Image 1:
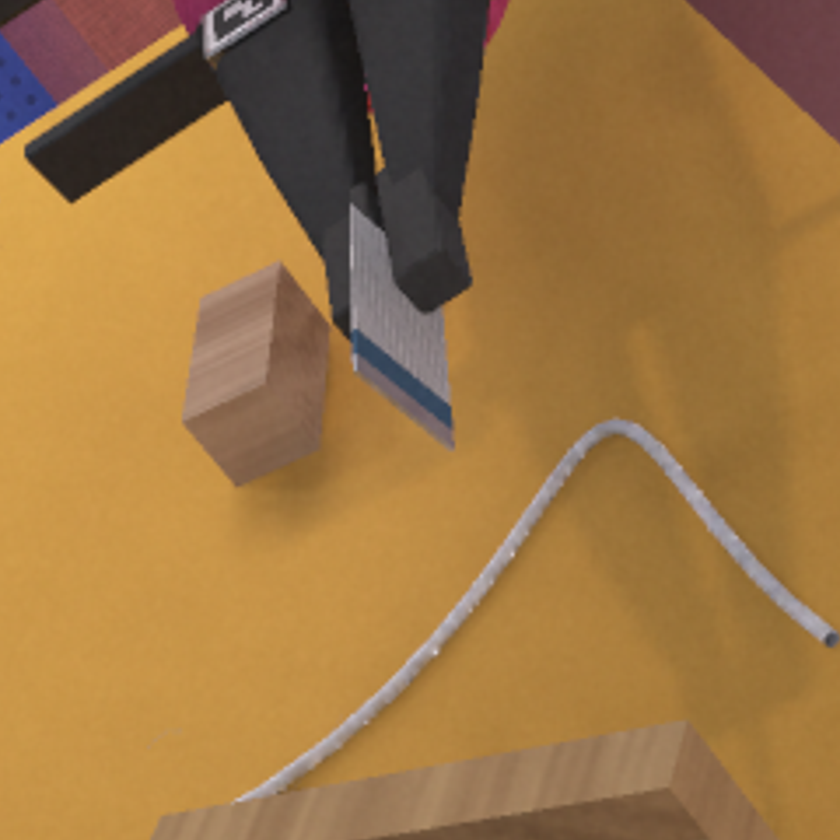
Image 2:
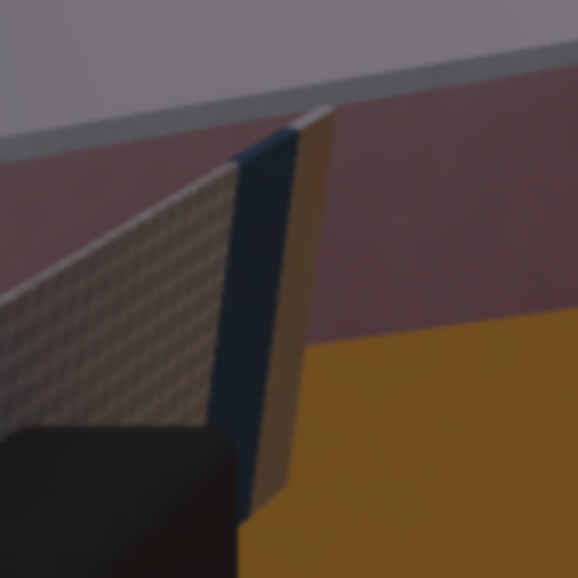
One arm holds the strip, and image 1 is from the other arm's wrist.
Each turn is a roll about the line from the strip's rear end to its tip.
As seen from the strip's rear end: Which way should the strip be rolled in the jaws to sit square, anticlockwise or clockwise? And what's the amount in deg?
Anticlockwise, 8°
